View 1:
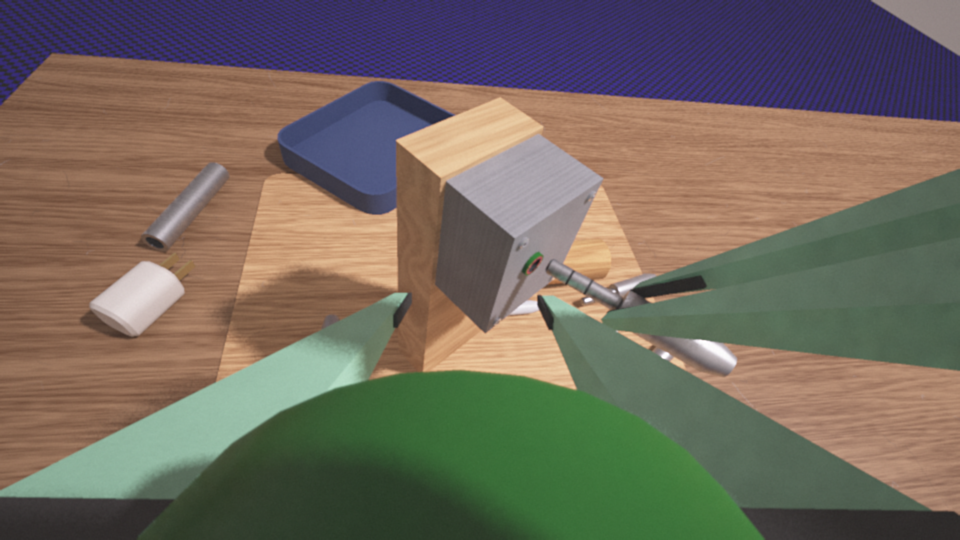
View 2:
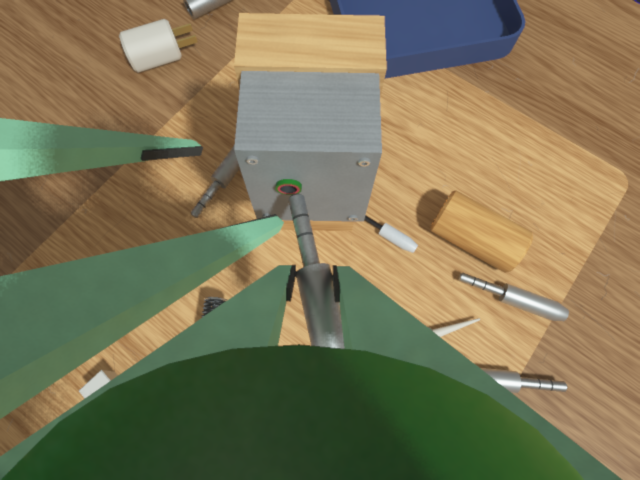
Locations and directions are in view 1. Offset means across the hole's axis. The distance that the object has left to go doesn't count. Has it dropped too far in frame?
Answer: No
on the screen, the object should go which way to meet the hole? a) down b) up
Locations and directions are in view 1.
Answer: a
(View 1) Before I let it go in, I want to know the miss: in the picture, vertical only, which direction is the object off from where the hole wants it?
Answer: Up
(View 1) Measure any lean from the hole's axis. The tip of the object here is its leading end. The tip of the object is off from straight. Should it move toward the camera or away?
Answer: away
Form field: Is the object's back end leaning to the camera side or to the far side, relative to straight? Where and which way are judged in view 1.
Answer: The back end leans 9° to the far side.
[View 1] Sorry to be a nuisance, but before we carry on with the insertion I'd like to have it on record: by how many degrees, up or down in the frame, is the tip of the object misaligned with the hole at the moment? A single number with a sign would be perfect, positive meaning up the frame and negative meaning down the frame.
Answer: -10°
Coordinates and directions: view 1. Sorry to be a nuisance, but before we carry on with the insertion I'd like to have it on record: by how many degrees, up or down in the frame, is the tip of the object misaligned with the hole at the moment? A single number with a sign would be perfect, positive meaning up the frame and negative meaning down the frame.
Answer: -10°
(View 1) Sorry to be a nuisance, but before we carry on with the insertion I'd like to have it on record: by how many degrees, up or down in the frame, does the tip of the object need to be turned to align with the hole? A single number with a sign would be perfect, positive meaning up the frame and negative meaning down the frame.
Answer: +10°
